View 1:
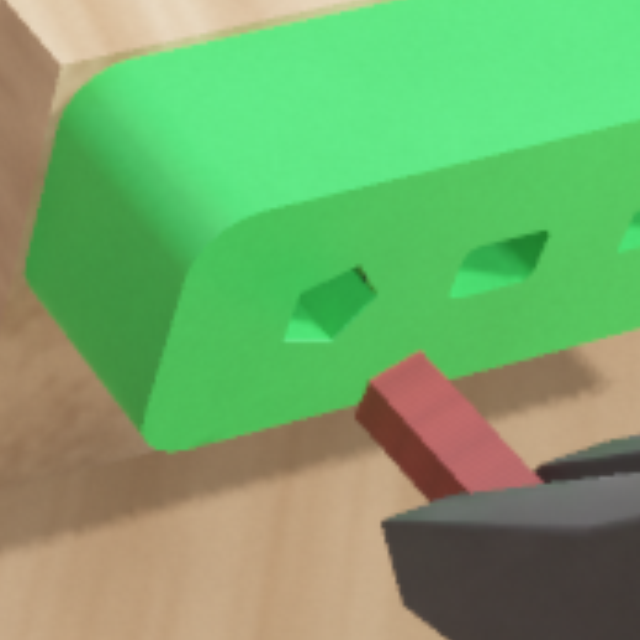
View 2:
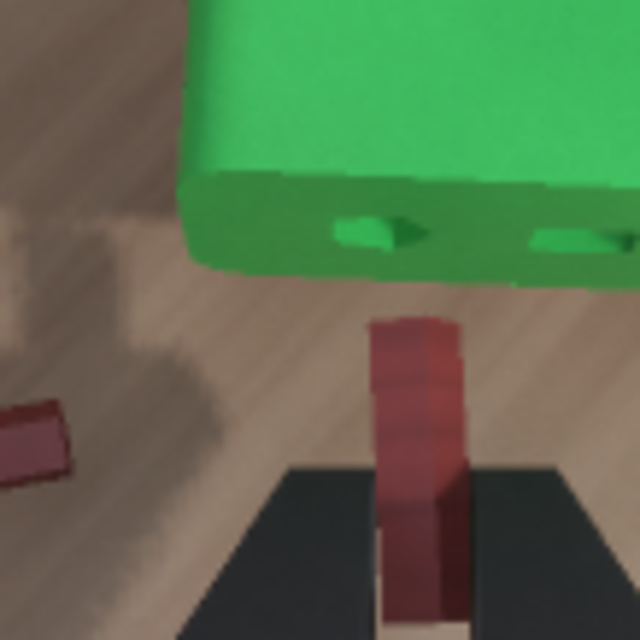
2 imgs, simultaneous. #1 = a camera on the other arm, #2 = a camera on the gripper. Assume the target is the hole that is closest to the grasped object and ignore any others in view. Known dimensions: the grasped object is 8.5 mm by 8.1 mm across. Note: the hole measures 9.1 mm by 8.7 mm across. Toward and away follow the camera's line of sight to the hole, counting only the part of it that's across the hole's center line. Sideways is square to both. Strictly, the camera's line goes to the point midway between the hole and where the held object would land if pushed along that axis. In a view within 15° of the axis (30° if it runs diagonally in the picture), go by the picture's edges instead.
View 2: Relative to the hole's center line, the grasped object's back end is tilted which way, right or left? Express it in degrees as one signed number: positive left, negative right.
-5
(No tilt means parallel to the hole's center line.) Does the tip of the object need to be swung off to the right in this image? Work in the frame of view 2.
Yes.
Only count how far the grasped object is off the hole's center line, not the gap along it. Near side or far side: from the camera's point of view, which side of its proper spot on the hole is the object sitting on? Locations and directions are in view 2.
Far side
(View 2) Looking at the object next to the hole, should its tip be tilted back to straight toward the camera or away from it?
Its tip should be tilted back away from the camera.
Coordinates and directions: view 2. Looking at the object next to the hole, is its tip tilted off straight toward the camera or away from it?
Its tip is tilted off toward the camera.
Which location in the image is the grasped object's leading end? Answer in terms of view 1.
[394, 385]
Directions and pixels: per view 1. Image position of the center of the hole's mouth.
[330, 307]
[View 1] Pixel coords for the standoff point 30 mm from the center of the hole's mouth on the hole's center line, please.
[542, 549]
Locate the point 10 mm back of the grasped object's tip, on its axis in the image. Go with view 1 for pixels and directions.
[468, 466]
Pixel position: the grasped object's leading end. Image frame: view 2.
[409, 325]
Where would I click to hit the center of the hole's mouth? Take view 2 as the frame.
[379, 232]
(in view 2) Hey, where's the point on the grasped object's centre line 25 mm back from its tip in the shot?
[425, 613]
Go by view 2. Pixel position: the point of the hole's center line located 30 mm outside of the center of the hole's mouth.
[368, 579]
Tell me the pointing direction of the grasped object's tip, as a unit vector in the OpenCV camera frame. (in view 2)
[-0.05, -0.97, 0.22]
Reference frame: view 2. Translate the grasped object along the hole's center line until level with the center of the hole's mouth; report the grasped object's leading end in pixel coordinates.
[411, 247]
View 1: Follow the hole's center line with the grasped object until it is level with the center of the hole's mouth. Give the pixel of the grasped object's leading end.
[348, 332]
